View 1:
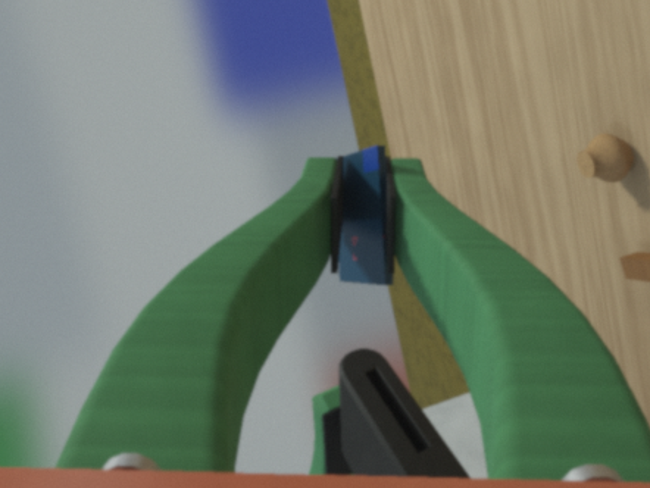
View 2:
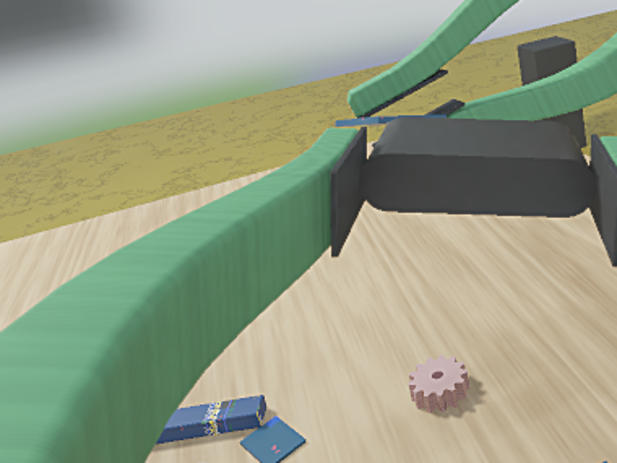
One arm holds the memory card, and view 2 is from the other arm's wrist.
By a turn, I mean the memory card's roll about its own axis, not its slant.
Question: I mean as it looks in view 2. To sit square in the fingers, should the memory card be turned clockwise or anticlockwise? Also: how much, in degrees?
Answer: 28° anticlockwise

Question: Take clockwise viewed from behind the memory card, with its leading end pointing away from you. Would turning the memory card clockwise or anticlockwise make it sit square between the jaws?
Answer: Clockwise

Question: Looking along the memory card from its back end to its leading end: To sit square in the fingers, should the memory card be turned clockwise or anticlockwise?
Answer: Clockwise

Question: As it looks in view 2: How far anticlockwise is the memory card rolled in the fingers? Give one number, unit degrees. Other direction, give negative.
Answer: -28
